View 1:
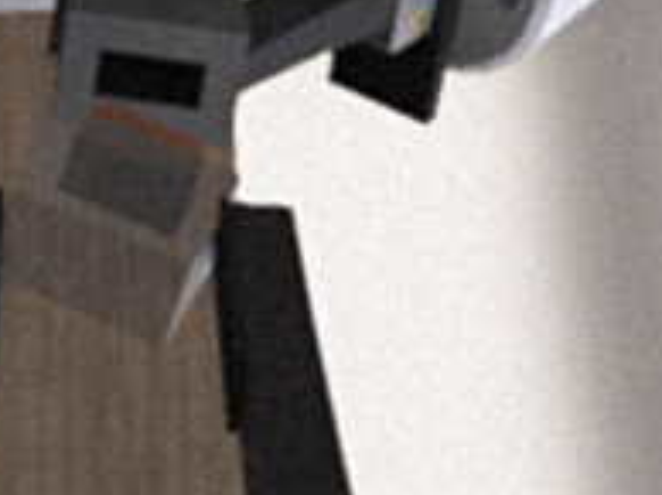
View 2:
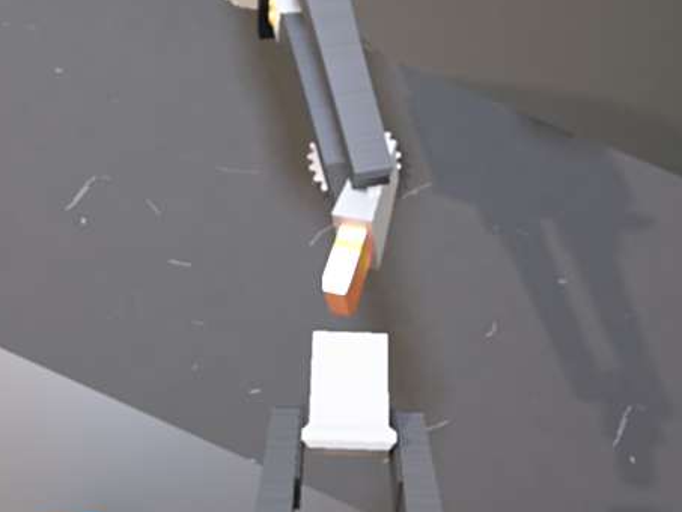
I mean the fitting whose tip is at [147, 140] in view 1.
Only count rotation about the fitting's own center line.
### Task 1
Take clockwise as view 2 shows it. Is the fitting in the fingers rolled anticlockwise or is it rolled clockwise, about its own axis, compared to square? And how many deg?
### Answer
Anticlockwise, 18.4 degrees
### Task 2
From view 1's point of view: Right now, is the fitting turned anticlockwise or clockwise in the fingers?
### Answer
Clockwise
